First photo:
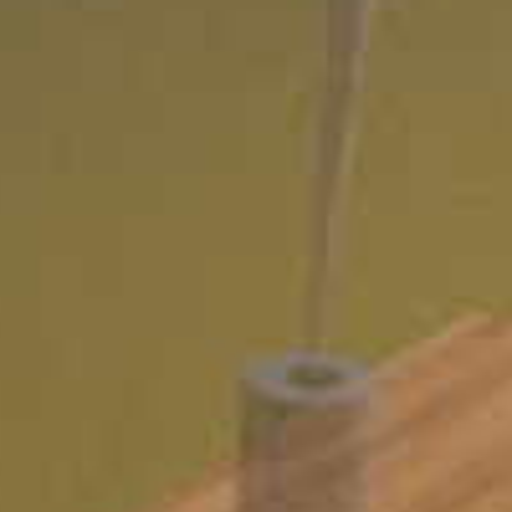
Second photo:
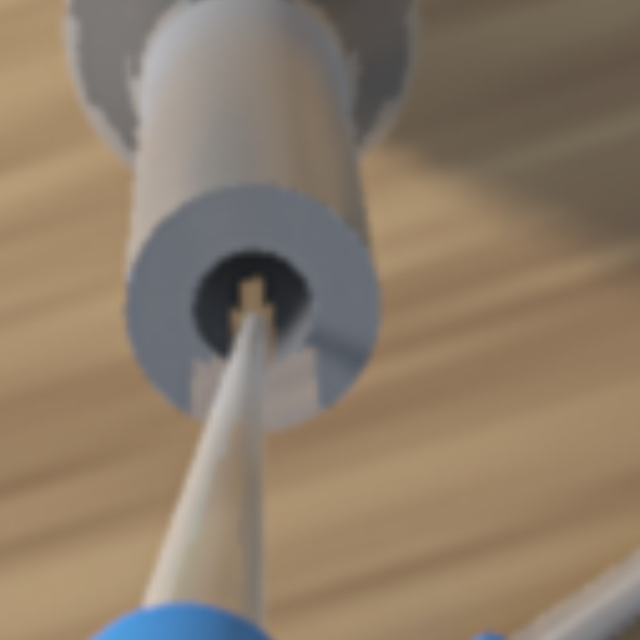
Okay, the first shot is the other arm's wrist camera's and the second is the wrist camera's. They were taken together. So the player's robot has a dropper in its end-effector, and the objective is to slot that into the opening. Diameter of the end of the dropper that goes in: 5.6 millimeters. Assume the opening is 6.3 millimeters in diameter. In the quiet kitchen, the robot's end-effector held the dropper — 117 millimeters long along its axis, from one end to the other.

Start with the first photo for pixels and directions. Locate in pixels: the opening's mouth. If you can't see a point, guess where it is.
(311,376)
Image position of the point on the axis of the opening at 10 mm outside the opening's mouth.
(318,280)
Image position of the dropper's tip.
(311,354)
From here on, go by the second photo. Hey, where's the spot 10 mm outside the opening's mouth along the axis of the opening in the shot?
(255,361)
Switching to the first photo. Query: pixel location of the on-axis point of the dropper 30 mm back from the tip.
(345,51)
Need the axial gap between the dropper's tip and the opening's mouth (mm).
2.3 mm
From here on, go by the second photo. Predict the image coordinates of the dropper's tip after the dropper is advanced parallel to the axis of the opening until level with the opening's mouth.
(254,312)
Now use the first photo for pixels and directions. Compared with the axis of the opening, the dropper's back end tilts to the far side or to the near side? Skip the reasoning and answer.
far side
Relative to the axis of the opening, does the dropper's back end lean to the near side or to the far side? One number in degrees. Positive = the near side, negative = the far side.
-2
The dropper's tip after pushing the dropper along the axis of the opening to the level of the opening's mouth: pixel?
(309,376)
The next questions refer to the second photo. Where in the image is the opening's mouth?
(252,308)
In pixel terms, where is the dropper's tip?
(255,323)
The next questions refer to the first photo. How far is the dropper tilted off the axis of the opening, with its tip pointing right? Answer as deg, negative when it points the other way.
-2
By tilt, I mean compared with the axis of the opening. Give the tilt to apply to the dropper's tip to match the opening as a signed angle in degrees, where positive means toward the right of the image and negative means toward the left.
+2°
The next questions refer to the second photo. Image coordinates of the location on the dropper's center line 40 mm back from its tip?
(209,581)
